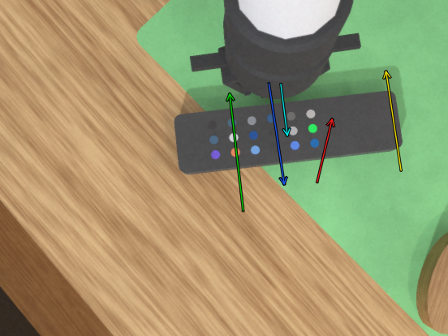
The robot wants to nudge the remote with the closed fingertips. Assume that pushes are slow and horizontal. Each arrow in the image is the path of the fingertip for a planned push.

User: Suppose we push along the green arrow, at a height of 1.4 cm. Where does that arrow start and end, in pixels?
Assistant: From (243, 210) to (229, 93)

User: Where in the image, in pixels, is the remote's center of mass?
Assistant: (287, 133)

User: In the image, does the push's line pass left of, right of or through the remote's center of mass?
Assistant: Left of it

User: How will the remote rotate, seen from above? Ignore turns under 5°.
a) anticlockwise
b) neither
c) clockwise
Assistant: c
